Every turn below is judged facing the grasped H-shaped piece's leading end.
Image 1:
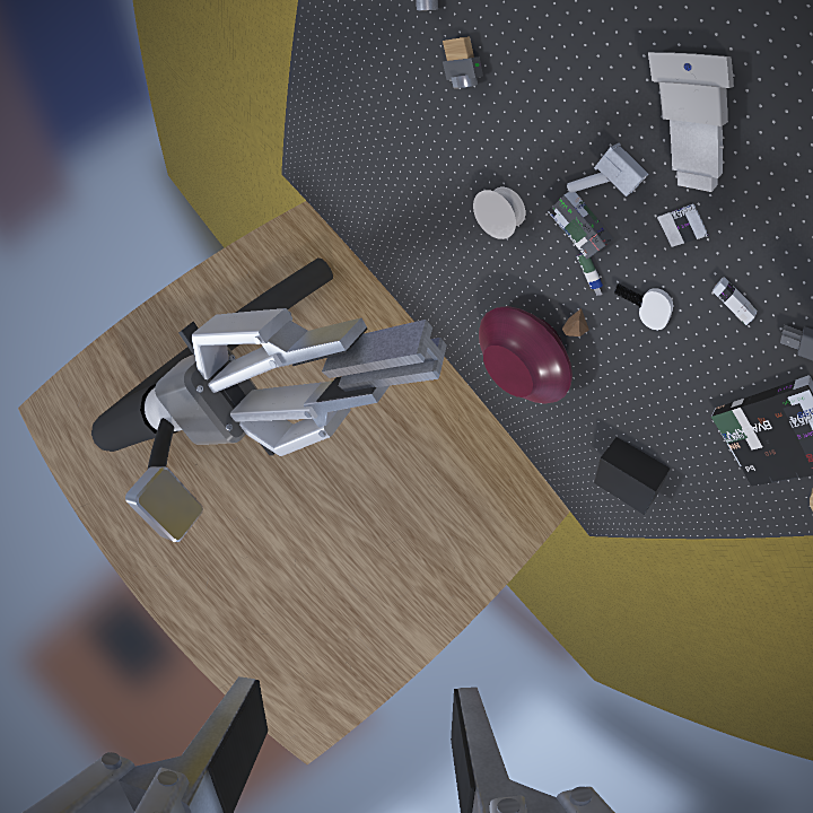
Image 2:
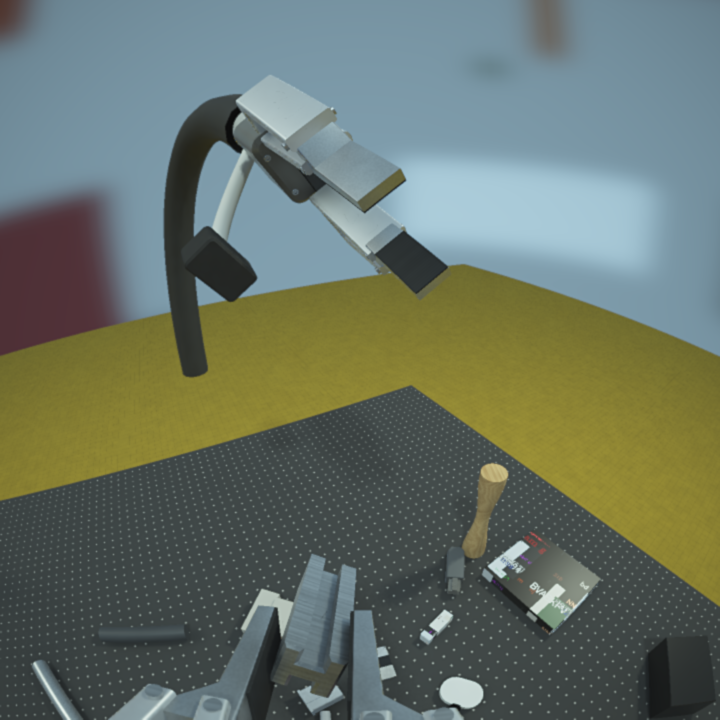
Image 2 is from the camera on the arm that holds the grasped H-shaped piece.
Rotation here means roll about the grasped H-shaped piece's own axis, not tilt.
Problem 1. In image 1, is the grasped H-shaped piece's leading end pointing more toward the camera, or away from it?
toward
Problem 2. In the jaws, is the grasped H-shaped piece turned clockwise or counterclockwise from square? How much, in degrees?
counterclockwise, 20°
